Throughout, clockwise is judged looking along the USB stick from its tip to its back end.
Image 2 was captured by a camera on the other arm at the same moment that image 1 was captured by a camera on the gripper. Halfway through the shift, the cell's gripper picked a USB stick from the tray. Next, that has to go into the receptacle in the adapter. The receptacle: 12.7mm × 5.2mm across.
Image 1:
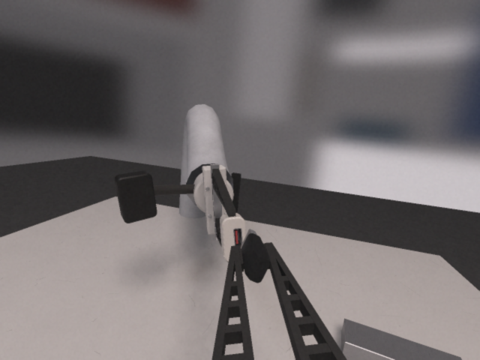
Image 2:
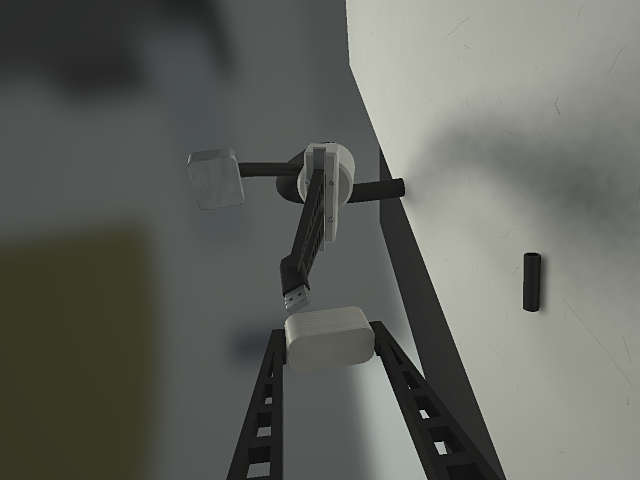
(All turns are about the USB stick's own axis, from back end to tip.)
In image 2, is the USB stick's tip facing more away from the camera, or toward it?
Toward
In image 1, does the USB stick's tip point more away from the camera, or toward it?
Away
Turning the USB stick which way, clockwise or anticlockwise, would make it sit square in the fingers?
Clockwise
